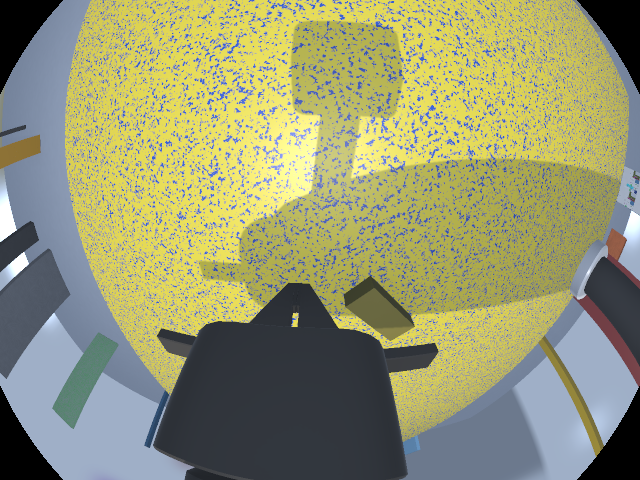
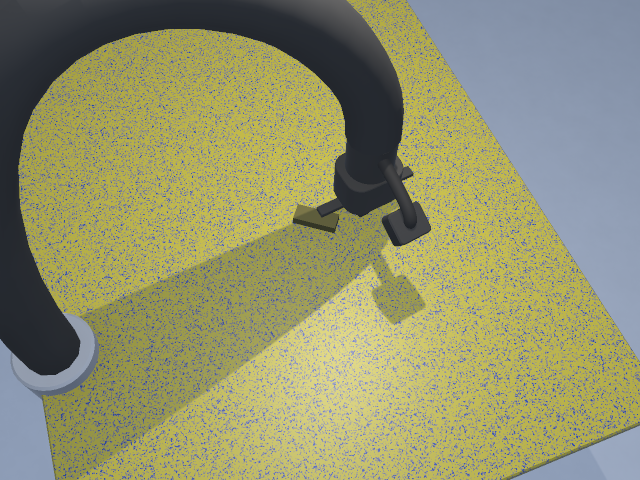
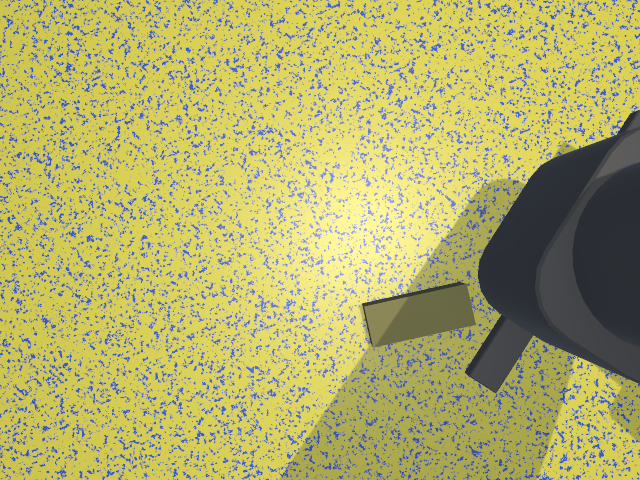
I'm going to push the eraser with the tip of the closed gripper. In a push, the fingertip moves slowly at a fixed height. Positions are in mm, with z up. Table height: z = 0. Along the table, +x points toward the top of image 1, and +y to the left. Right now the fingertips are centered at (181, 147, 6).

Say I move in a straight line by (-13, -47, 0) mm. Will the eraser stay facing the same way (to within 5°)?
No

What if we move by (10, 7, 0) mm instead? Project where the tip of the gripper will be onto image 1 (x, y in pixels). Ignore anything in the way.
(286, 272)

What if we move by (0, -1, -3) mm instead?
(300, 283)
